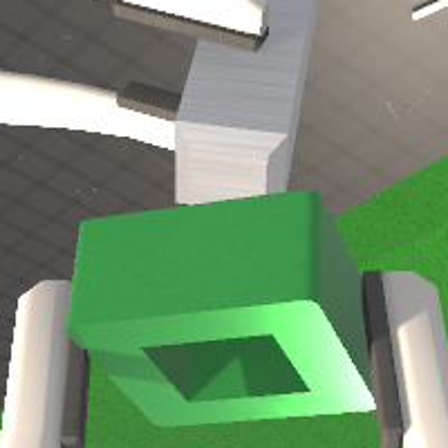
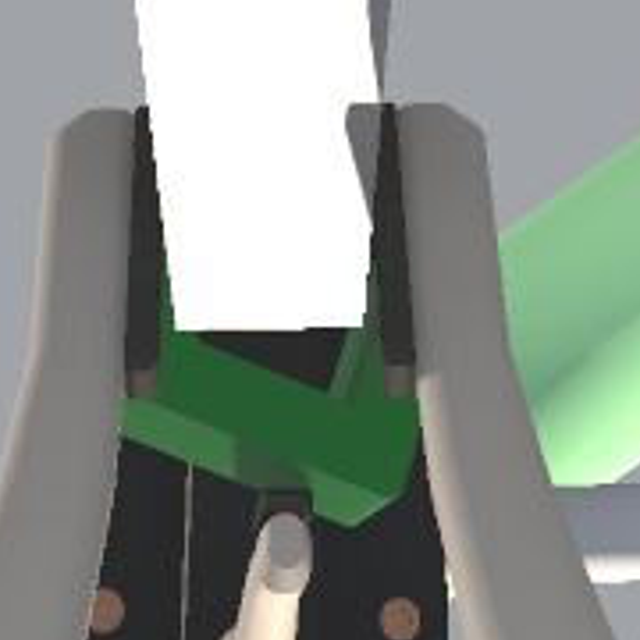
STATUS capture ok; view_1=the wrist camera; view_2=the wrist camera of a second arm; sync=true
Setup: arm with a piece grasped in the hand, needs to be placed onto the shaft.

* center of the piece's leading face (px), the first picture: (233, 264)
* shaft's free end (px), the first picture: (227, 181)
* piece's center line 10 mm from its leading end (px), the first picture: (228, 352)
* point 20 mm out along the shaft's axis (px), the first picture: (198, 311)
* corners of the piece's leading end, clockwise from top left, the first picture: (76, 218), (316, 185), (377, 306), (165, 328)
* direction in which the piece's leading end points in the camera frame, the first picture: [0.06, -0.82, 0.58]
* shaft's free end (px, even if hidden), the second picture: (268, 252)
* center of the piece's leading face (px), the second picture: (300, 294)
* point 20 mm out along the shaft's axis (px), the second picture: (269, 352)
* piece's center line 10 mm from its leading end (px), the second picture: (270, 327)
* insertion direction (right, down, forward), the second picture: [-0.01, -0.56, -0.83]
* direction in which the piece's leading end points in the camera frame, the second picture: [0.23, -0.46, -0.85]
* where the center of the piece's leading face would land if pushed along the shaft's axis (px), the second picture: (302, 214)
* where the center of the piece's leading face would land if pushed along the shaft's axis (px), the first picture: (253, 167)
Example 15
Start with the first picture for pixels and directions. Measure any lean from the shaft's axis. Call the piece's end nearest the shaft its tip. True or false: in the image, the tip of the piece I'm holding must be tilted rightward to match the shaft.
True
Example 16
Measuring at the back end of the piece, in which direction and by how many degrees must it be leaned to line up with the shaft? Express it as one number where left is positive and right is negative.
+7°
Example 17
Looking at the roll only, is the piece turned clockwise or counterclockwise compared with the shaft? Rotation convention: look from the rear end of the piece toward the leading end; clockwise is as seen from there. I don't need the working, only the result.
counterclockwise
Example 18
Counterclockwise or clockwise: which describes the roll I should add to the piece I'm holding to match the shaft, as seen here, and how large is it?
Clockwise, 19°.
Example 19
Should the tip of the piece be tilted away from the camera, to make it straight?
Yes
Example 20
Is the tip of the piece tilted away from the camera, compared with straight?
No
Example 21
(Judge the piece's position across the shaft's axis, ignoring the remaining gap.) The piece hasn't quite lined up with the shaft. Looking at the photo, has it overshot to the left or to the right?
It has overshot to the right.
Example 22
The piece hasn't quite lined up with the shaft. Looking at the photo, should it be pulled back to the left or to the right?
It should be pulled back to the left.
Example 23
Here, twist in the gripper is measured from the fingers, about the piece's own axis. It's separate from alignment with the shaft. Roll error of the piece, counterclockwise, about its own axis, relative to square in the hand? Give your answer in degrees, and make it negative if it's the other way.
18
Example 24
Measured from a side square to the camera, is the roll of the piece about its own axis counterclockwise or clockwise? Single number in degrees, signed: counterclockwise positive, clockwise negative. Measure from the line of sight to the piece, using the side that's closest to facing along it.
20
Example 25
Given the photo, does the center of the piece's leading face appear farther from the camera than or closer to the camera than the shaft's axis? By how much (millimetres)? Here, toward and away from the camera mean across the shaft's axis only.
closer, 2.9 mm
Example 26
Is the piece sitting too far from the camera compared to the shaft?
No
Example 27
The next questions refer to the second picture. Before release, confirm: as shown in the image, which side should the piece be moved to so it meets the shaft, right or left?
Left
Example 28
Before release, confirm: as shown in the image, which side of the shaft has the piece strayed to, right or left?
Right
